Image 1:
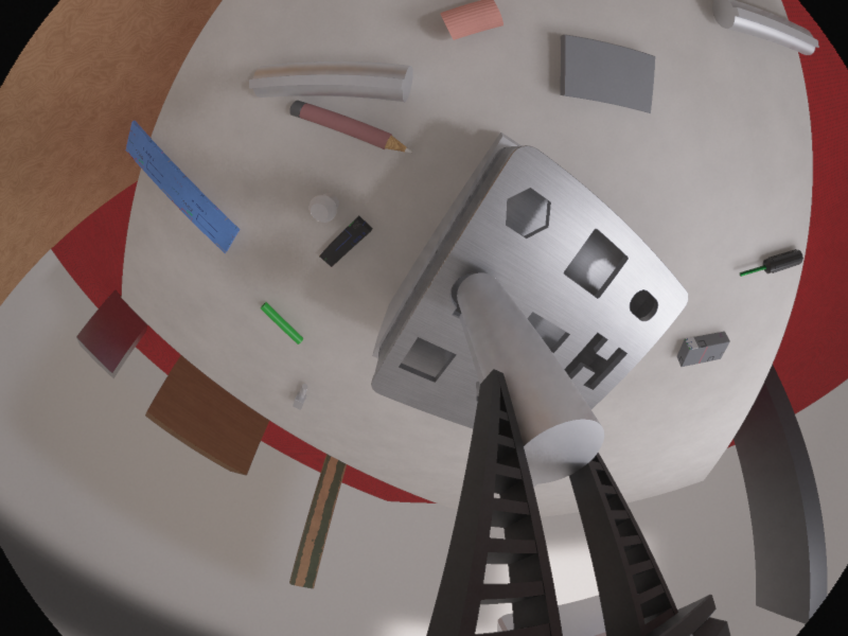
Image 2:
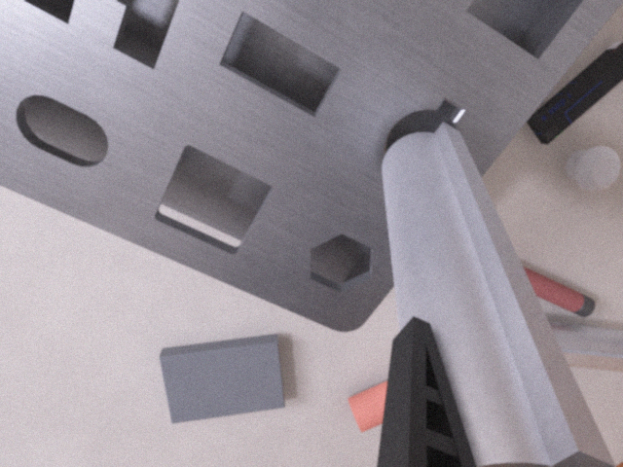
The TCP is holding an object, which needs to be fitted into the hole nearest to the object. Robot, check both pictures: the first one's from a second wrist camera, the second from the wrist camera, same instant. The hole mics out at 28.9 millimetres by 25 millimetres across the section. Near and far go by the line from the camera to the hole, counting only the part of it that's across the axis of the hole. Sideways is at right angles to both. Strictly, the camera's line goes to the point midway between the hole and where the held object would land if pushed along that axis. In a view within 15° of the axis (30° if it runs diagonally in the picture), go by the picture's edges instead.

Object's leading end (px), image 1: (479, 295)
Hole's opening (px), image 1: (473, 294)
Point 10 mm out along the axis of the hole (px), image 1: (475, 303)
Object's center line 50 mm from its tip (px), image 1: (505, 342)
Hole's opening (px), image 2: (423, 148)
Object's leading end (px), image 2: (419, 167)
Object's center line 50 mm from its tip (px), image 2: (444, 263)
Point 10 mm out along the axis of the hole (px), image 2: (429, 159)
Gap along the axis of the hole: 7.8 mm
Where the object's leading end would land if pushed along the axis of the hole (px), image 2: (415, 158)
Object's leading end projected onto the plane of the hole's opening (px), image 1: (477, 288)

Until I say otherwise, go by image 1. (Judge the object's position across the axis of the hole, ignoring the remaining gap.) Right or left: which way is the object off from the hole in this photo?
It's off to the right.

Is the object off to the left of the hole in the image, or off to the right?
It's off to the right.

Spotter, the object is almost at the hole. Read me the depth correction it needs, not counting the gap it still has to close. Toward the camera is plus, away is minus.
-2.8 mm

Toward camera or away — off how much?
2.8 mm toward the camera.

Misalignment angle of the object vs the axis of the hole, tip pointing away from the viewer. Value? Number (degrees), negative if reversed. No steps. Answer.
4

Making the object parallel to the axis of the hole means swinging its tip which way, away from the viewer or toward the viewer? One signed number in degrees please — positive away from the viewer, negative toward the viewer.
-4

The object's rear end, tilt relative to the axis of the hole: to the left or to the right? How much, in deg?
Right, 5°

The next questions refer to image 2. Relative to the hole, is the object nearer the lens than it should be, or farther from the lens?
Farther

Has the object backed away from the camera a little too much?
Yes
